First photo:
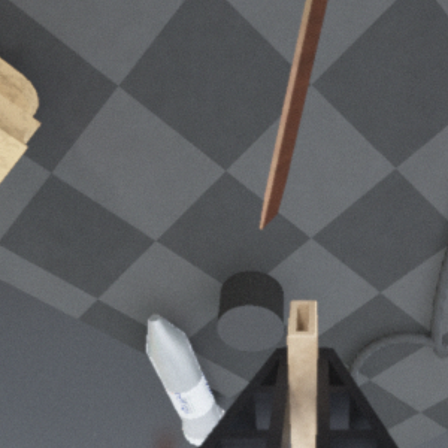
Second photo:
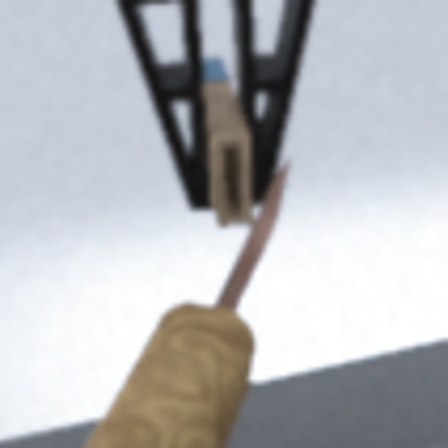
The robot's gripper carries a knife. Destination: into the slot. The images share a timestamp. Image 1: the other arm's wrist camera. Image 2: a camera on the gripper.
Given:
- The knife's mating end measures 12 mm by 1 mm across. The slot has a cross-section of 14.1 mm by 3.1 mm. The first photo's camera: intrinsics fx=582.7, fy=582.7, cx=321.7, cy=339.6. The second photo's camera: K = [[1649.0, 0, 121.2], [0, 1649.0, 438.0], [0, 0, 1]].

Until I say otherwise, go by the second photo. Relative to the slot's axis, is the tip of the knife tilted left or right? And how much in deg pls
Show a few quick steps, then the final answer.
Tip at (282,189)
50 mm back along its center line: (233,292)
If it were straight, that would be at (319,289)
The difference has a component of 83.0 px left
At about 6.83 px/mm, that's 83.0 / 6.83 = 12.2 mm
Its tail end leans asin(12.2 / 50) = 14° that way, so its tip points right
So: 14° right
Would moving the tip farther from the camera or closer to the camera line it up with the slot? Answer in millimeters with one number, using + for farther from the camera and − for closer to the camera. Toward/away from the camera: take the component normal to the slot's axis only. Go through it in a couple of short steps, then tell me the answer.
The second photo: tip at (282,189), slot at (233,182)
The first photo: tip at (268,221), slot at (302,317)
Let g be the gap along the axis, d the offset away from the second photo's camera, and s the offset to the right in the second photo
s ≈ 8.2 mm
In the second photo it looks 3.6 mm out along the axis: 0.3 g + 0.95 d - 0.04 s = 3.6
In the first photo it looks 21.3 mm out along the axis: 0.87 g + 0.49 d - 0.1 s = 21.3
Solving: g = 28.1 mm, d = -4.7 mm
So: 4.7
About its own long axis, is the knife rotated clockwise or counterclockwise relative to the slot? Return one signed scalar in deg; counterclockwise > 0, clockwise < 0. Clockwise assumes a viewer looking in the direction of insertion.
-14
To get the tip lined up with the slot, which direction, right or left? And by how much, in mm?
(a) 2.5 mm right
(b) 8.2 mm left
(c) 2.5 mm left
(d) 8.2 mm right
b
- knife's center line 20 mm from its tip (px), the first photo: (288,130)
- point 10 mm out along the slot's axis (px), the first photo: (302,282)
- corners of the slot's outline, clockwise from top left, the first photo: (297,303), (309,303), (308,331), (295,331)
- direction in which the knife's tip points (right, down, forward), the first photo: [-0.25, 0.82, 0.52]
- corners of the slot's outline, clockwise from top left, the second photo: (222,147), (239,145), (243,216), (227,218)
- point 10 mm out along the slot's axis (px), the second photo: (237,197)
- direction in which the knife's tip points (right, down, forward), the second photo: [0.23, -0.44, 0.87]
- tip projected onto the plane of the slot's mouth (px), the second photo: (266,146)
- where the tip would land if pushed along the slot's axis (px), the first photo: (274,330)
